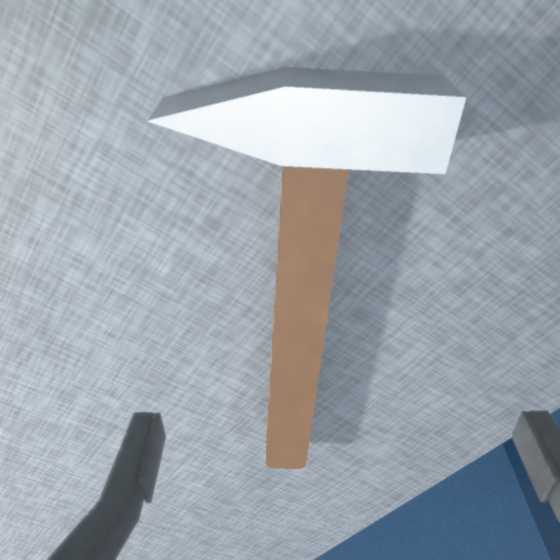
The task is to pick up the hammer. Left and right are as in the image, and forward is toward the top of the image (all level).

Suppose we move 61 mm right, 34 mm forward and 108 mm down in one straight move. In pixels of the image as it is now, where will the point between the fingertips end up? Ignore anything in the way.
[473, 144]

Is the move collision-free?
No.
